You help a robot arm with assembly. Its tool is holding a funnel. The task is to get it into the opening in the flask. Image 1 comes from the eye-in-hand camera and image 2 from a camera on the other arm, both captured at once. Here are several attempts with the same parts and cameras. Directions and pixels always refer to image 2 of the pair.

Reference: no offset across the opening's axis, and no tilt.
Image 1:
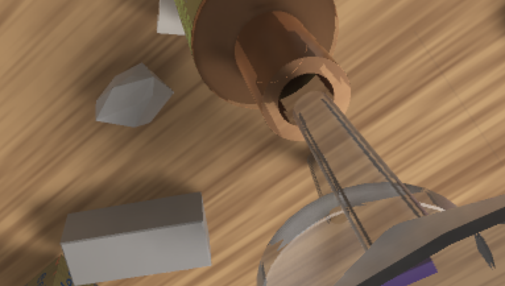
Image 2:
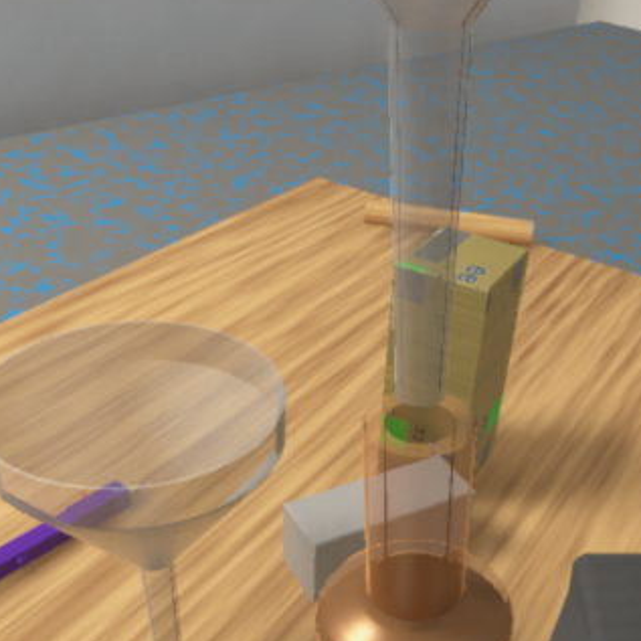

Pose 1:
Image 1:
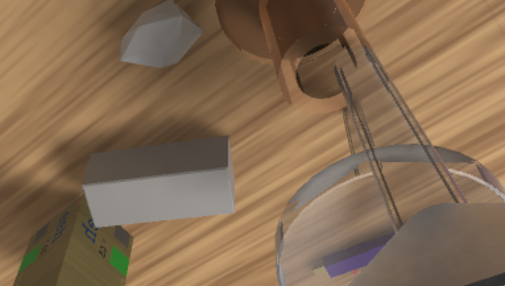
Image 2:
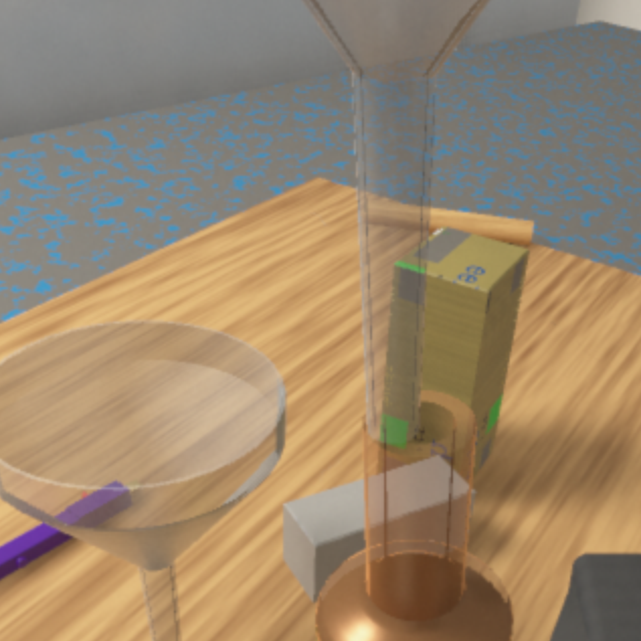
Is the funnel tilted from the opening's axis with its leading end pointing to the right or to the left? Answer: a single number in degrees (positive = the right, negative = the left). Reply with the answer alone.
0

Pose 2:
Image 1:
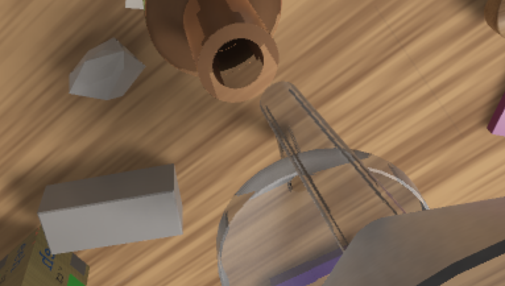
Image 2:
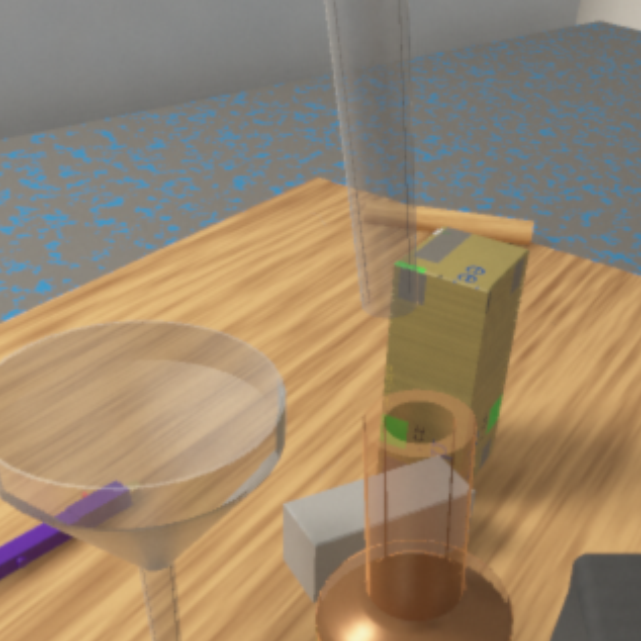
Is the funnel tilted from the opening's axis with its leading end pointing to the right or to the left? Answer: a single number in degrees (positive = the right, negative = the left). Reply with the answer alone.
4

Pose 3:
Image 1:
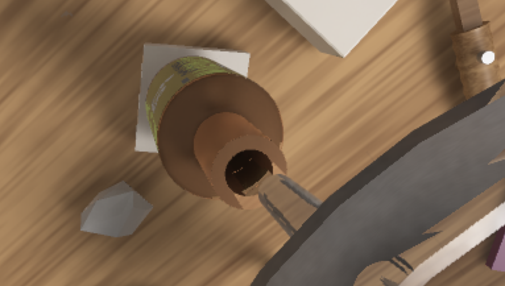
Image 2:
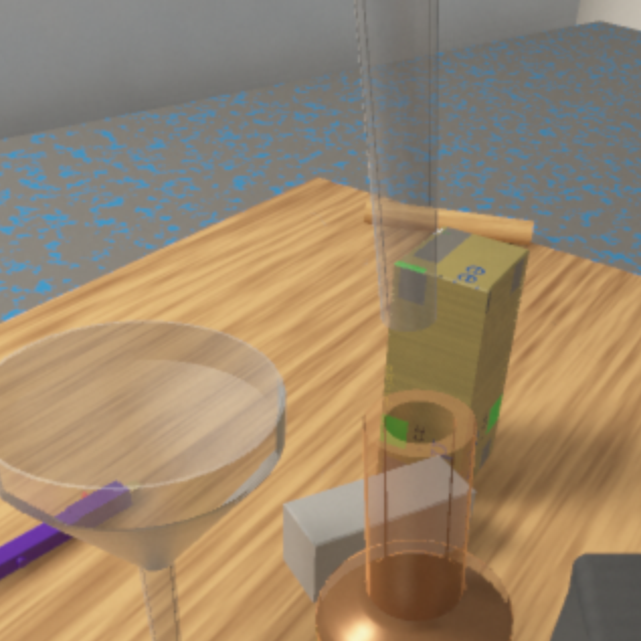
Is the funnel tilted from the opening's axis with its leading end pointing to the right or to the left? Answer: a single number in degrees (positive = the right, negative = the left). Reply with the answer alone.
3

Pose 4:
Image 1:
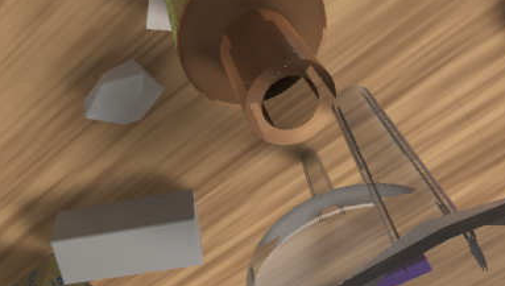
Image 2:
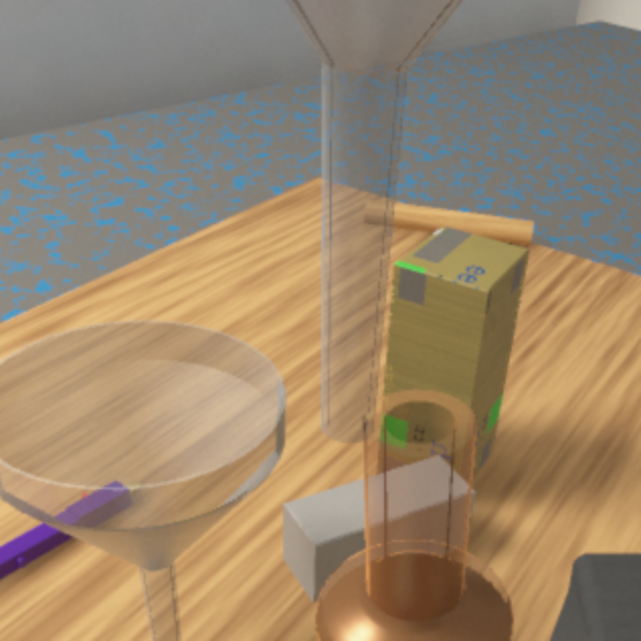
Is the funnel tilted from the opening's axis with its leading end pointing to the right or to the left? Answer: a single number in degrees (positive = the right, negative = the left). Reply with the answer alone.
-4
